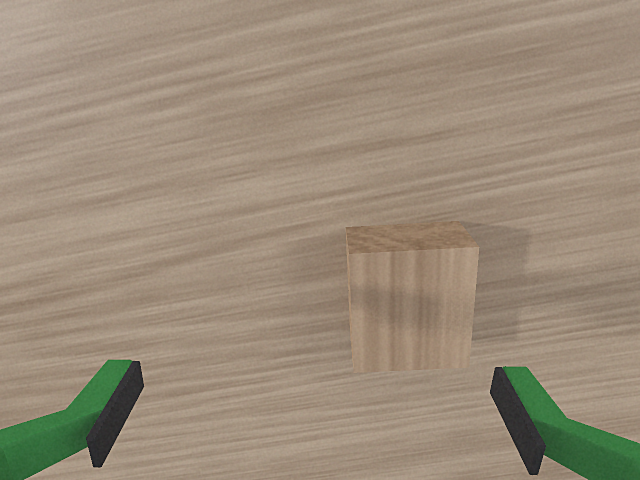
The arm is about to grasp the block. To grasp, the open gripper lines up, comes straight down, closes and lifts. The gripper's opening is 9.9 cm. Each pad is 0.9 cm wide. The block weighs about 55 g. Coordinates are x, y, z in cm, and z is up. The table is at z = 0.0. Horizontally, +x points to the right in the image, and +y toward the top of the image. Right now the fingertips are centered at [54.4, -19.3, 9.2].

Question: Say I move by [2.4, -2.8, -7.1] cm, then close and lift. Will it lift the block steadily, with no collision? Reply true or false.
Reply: true

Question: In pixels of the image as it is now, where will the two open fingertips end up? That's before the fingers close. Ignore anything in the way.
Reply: [262, 318] and [480, 322]

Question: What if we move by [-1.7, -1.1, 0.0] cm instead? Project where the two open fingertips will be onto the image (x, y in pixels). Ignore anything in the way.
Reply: [90, 403] and [427, 409]

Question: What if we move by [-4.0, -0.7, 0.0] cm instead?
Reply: [10, 391] and [350, 397]

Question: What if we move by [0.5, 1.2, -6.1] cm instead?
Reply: [206, 245] and [455, 250]

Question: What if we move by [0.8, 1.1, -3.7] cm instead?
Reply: [201, 278] and [483, 283]

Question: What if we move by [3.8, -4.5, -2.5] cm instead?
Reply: [286, 425] and [551, 430]

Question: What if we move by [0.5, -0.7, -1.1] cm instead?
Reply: [176, 368] and [493, 374]
